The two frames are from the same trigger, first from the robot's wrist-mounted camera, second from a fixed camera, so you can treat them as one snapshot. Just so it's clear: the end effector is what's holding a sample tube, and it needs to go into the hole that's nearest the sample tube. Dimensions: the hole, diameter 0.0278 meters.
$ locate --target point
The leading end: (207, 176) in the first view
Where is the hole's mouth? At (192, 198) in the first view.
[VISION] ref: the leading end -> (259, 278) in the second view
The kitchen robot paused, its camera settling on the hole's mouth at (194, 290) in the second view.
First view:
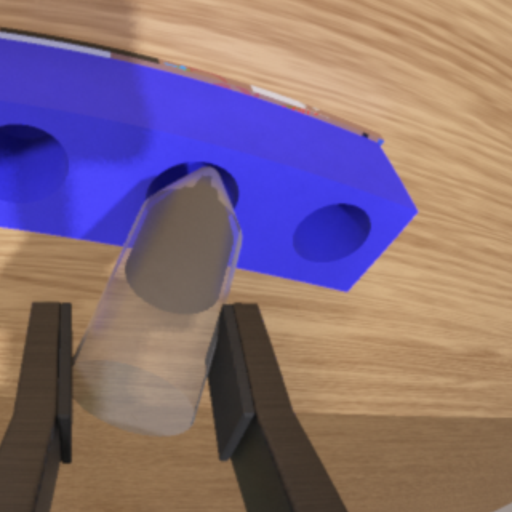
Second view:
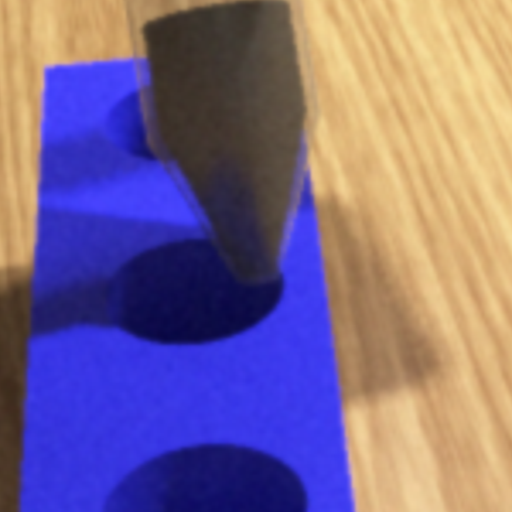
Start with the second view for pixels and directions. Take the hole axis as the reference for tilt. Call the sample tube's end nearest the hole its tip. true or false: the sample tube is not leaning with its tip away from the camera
true
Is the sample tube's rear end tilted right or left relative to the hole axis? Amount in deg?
4 degrees left
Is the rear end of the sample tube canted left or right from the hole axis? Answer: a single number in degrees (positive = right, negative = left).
-4
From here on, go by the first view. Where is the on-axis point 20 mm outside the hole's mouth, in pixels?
(202, 248)
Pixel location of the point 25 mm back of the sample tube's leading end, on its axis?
(188, 234)
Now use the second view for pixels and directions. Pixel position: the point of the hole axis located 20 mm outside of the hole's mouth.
(183, 179)
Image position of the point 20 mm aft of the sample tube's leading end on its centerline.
(238, 151)
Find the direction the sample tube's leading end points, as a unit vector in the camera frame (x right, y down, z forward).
[0.15, 0.98, 0.11]
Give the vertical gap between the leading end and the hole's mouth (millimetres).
1.3
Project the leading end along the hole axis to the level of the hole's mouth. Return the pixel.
(259, 285)
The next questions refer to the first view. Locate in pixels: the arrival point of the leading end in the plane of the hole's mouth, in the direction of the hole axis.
(207, 173)
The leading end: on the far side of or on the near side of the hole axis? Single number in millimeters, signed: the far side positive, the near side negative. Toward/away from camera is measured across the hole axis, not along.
-8.2
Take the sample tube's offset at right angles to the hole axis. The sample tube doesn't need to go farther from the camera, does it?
Yes, it does.
